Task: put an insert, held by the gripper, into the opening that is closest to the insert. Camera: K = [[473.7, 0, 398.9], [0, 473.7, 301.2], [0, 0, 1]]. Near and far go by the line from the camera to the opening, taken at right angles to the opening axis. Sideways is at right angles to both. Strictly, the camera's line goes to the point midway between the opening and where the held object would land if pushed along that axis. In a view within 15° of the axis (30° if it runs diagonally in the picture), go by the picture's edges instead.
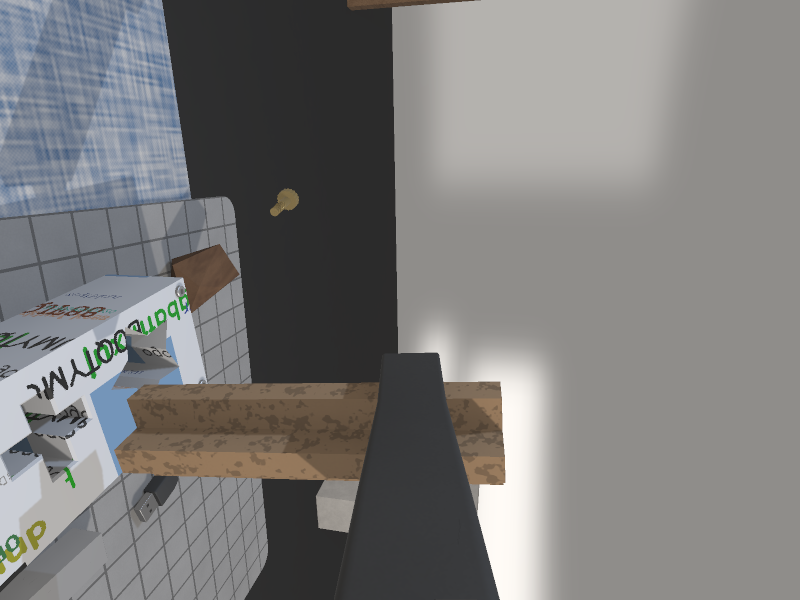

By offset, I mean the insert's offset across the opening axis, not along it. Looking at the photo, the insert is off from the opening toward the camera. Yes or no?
No
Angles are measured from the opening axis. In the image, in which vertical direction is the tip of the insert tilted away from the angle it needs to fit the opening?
Down
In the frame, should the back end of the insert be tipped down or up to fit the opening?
down
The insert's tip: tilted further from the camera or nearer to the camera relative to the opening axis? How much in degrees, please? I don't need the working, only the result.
0°
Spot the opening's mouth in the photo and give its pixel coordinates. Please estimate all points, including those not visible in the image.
x=51, y=434
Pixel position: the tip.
x=149, y=430
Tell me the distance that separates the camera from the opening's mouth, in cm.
22.6 cm
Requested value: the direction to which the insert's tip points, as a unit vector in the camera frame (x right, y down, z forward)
[-0.99, 0.04, 0.17]
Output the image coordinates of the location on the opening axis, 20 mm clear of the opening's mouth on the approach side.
x=96, y=440
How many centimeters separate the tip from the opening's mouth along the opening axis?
3.8 cm
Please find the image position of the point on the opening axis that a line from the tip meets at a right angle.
x=139, y=446
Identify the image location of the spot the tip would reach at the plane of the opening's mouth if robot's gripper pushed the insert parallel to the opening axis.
x=62, y=420
